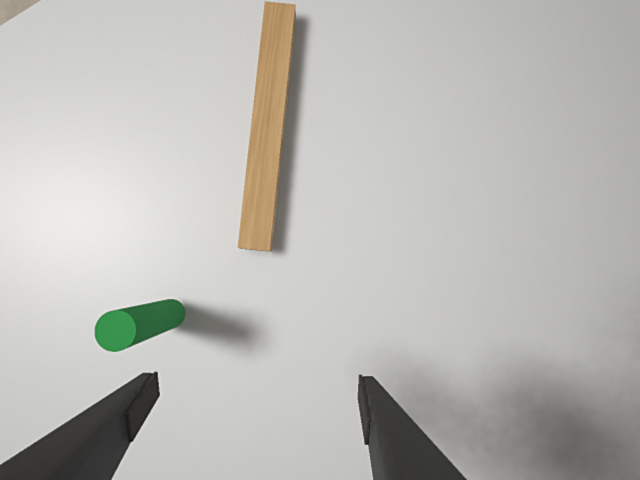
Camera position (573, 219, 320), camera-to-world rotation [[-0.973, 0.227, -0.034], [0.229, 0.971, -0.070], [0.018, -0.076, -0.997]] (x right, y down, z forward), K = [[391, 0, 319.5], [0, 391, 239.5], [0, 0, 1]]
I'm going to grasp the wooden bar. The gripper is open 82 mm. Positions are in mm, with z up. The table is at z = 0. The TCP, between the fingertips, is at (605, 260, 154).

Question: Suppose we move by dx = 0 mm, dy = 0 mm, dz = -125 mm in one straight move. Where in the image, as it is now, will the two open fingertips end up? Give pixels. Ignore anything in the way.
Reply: (226, 333) and (338, 335)

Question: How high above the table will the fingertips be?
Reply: 29 mm

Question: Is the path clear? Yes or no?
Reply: Yes

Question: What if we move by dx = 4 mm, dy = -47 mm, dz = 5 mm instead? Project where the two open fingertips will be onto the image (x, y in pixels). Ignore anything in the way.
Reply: (122, 274) and (323, 278)

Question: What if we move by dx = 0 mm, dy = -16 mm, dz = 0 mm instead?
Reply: (151, 343) and (348, 346)
